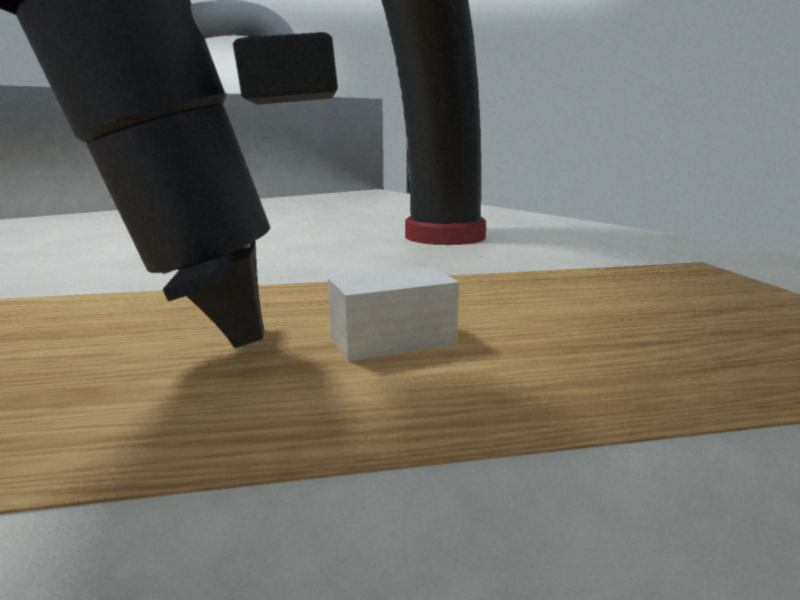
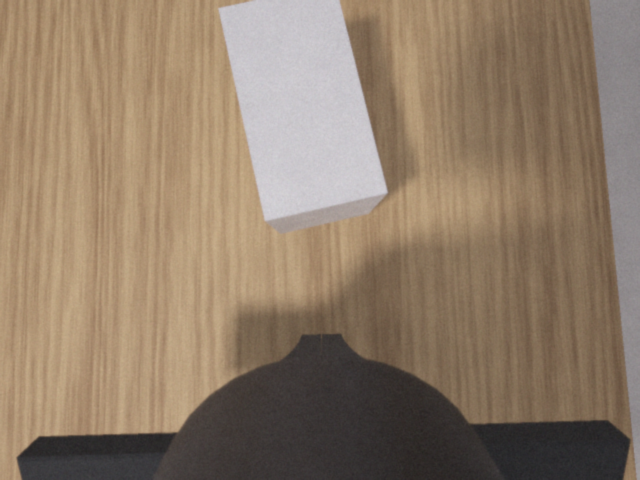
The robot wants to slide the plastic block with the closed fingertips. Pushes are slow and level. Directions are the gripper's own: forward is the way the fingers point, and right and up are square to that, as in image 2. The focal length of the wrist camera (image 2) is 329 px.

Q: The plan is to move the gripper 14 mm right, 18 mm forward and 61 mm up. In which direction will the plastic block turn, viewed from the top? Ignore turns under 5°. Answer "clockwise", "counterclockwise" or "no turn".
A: counterclockwise

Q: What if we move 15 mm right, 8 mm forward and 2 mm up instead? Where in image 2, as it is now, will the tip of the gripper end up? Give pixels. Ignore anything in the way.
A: (362, 336)

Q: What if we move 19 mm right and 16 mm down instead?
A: (375, 394)
